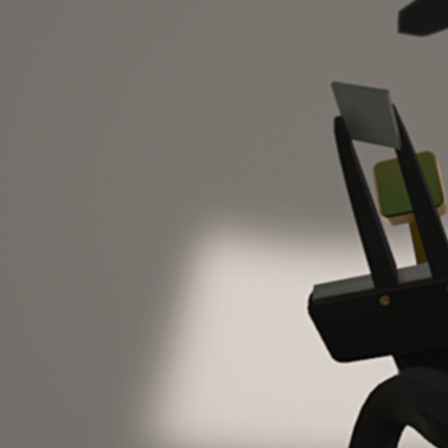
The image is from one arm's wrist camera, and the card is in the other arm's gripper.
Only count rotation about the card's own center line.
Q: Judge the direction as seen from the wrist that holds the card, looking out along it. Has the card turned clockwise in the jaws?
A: no
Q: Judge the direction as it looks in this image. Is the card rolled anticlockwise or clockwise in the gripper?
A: clockwise
